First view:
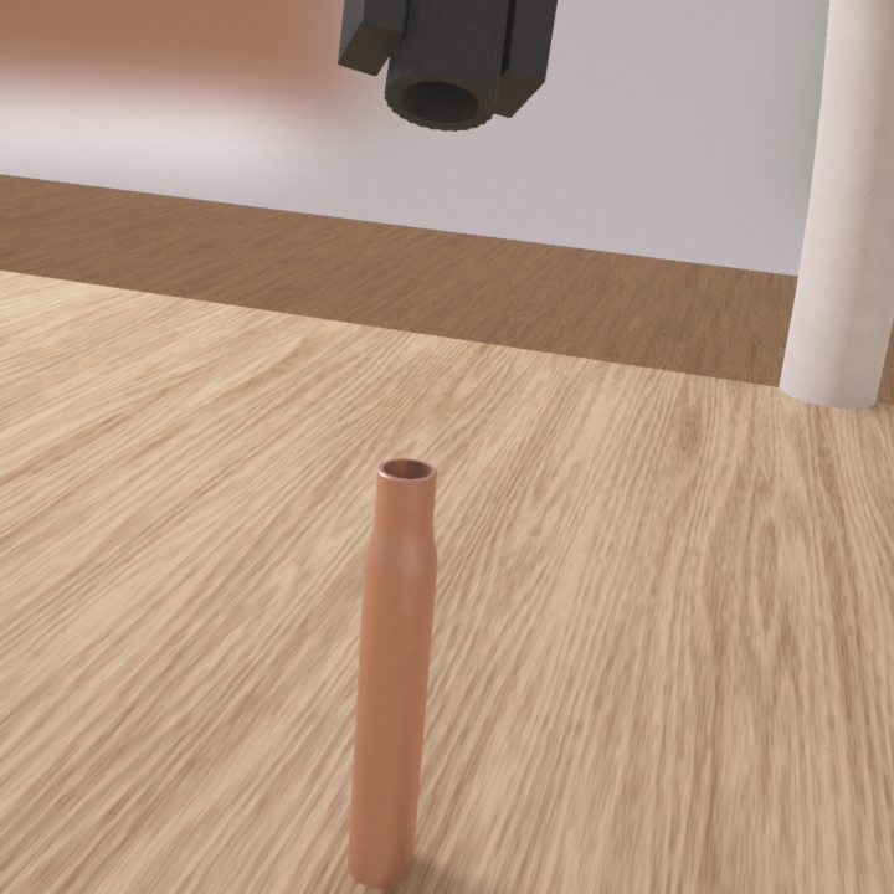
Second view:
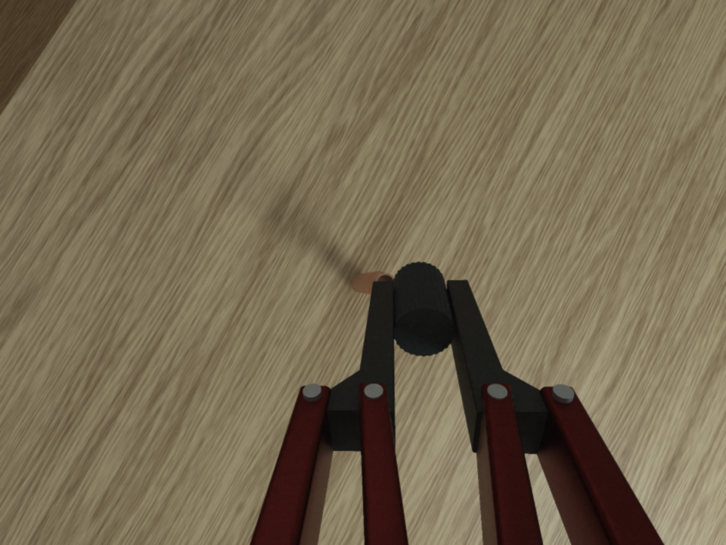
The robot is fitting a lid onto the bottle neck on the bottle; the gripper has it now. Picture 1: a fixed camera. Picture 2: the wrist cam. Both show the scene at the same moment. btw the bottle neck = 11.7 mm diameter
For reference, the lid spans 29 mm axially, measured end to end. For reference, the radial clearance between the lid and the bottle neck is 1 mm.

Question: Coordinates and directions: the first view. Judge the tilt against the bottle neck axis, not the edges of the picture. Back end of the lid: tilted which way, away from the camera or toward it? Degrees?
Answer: Away from the camera, 33.7°
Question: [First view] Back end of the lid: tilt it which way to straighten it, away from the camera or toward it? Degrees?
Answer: Toward the camera, 33.7°
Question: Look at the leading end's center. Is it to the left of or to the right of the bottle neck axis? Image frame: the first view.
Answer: right
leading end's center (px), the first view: (440, 102)
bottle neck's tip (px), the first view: (407, 469)
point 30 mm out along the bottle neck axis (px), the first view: (417, 320)
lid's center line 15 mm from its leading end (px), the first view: (450, 26)
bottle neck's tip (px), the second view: (385, 283)
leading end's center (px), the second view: (418, 284)
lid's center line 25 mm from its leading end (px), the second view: (423, 324)
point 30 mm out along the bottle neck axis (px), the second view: (398, 283)
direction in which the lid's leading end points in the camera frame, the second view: [0.06, -0.51, 0.86]
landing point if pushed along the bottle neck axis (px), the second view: (383, 283)
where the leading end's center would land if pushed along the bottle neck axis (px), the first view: (414, 469)
